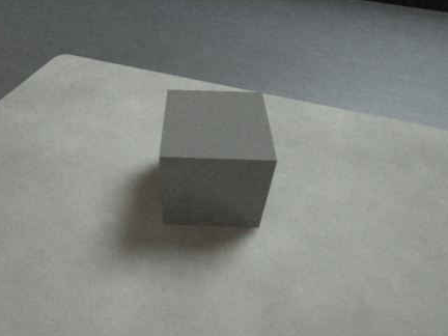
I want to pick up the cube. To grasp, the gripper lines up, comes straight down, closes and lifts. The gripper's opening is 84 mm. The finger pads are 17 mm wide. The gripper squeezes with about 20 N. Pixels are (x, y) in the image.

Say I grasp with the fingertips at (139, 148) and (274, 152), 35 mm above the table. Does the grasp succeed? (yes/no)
yes
